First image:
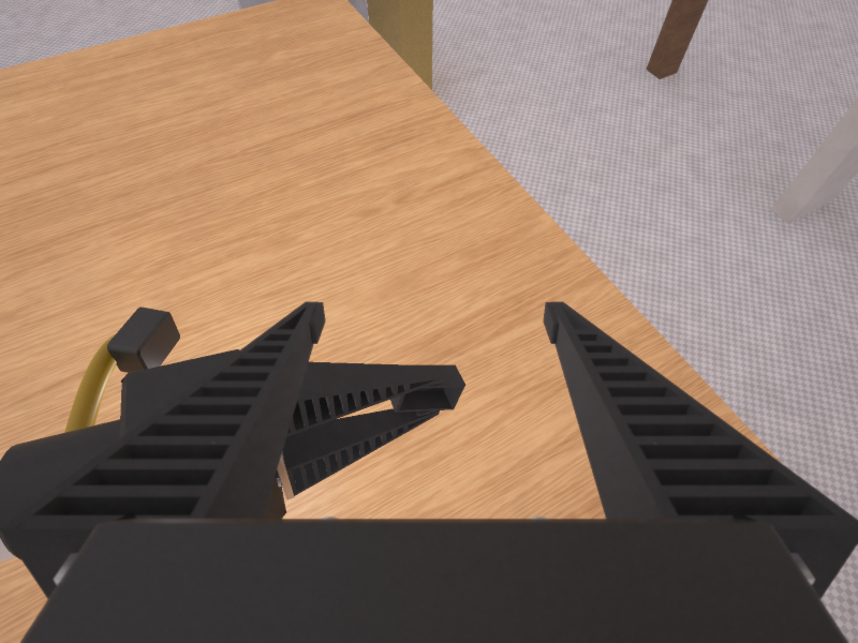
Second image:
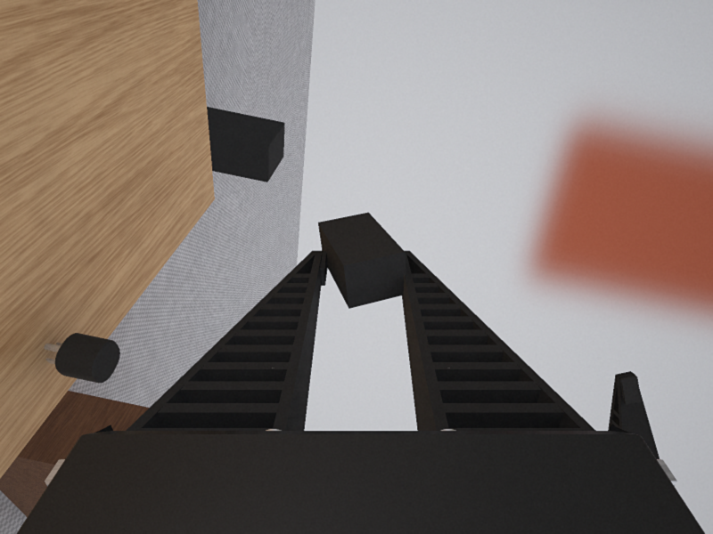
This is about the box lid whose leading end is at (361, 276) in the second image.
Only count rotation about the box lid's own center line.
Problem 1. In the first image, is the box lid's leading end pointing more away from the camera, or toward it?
toward
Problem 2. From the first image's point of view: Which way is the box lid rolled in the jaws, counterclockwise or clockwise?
clockwise
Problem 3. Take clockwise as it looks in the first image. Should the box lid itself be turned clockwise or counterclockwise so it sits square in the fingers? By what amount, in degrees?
counterclockwise, 17.5 deg
